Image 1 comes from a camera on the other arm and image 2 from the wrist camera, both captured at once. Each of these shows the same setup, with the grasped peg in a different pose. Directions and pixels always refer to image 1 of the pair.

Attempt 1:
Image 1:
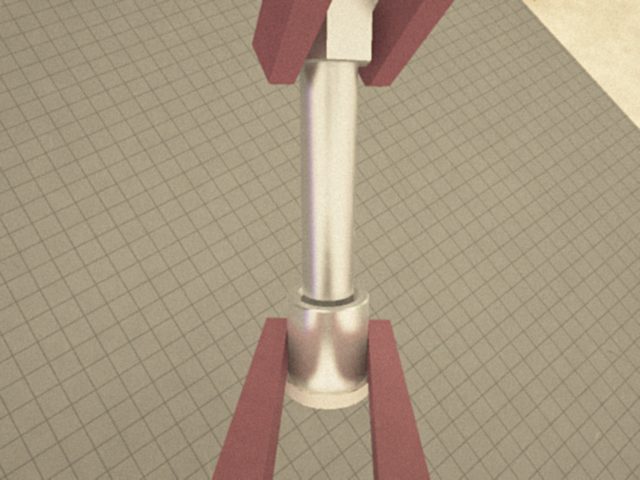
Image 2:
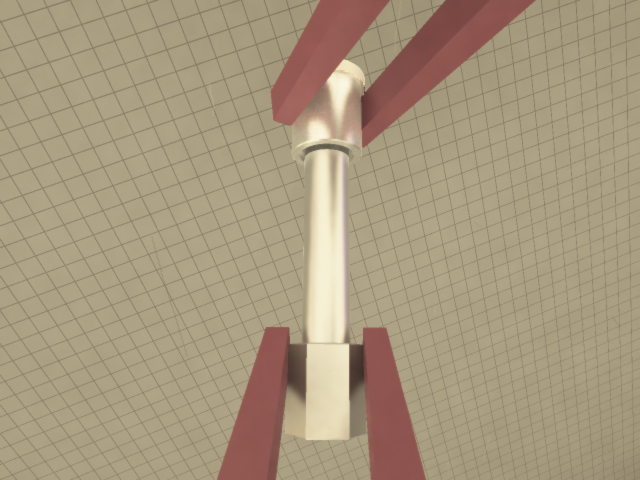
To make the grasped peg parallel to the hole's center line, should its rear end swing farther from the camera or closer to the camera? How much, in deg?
0.0°
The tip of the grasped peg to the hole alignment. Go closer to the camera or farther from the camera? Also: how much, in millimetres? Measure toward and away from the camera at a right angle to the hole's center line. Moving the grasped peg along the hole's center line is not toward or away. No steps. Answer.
0.0 mm
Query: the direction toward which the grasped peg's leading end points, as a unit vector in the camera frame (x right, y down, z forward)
[0.00, 0.96, 0.28]

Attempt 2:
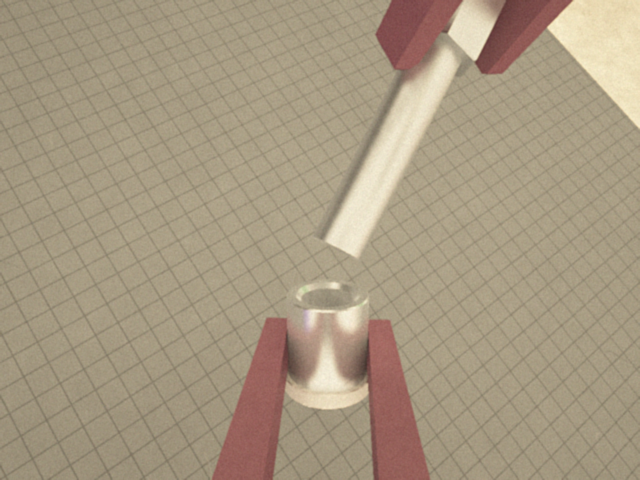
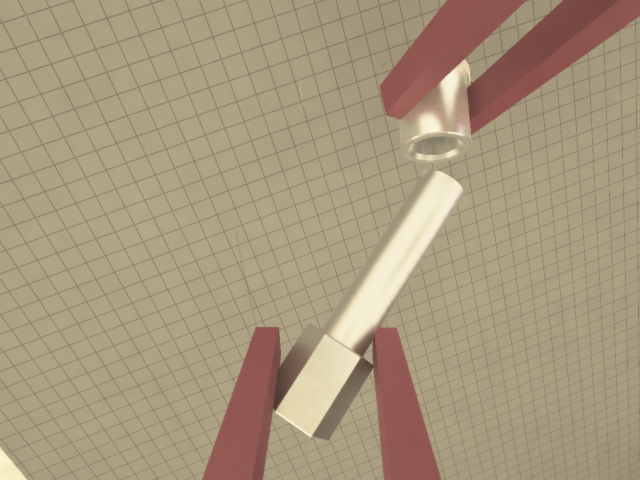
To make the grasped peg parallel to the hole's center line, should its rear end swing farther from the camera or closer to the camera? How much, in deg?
20.7° closer
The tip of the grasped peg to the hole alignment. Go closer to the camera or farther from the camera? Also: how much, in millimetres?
4.9 mm farther
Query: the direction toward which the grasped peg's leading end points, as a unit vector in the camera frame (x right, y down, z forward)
[-0.45, 0.89, -0.06]

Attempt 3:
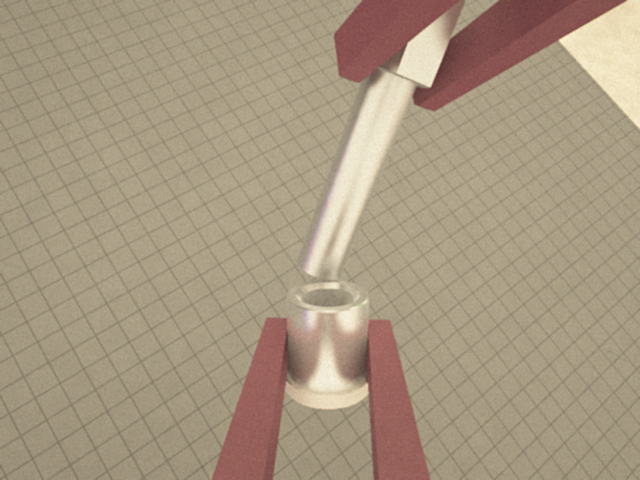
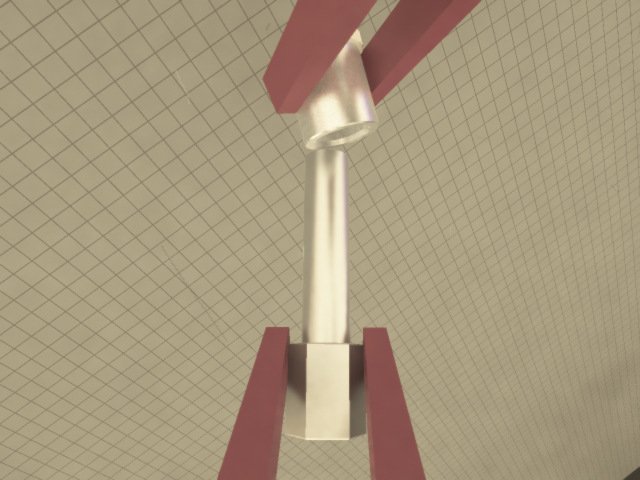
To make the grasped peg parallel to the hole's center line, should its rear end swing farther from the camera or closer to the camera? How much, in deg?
3.4° farther
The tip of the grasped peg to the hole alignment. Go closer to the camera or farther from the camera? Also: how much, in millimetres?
15.4 mm closer
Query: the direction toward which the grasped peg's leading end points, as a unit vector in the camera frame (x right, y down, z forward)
[-0.33, 0.89, 0.32]

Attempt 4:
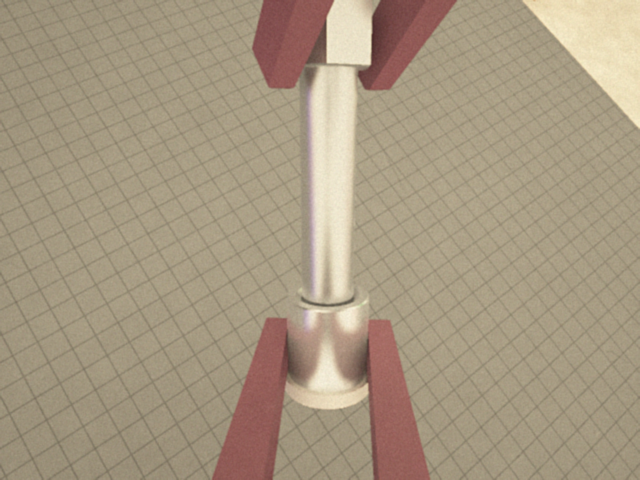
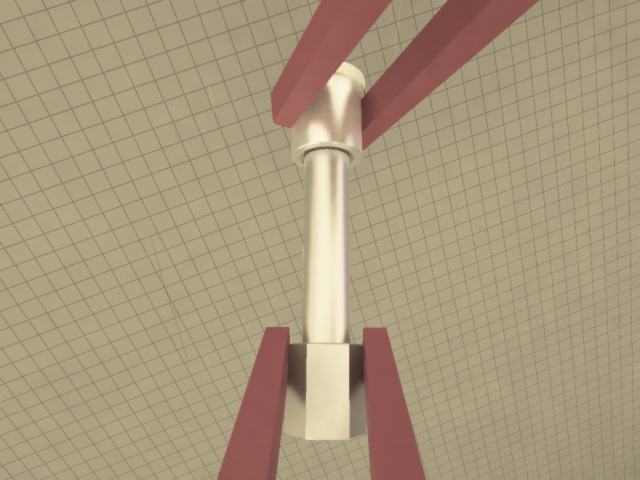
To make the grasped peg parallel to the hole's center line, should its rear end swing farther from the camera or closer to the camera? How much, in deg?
0.0°
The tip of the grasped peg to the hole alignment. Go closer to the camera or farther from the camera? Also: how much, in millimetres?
0.0 mm
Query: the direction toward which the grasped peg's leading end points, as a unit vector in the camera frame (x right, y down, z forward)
[0.00, 0.96, 0.28]

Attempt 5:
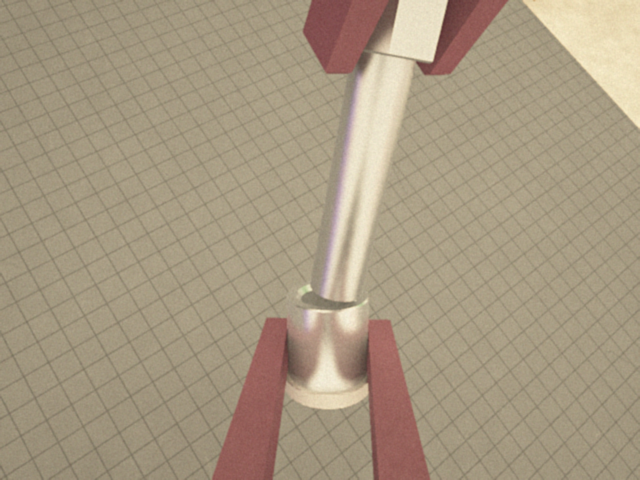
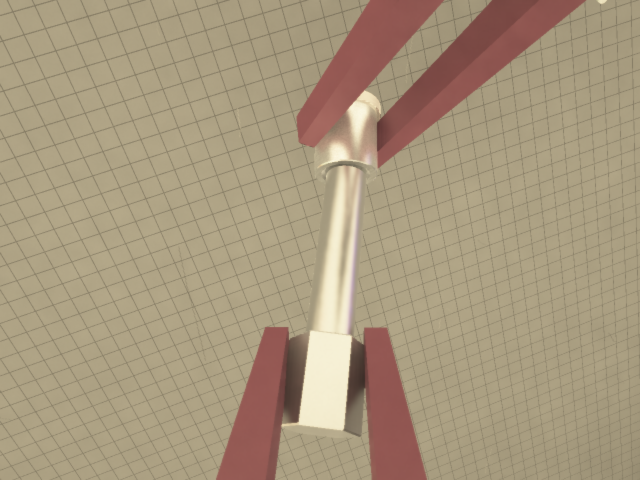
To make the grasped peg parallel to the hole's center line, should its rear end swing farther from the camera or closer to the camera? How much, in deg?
6.6° farther
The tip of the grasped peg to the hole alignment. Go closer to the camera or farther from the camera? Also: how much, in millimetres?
4.3 mm farther
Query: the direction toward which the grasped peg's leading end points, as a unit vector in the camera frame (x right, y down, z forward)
[-0.17, 0.91, 0.38]
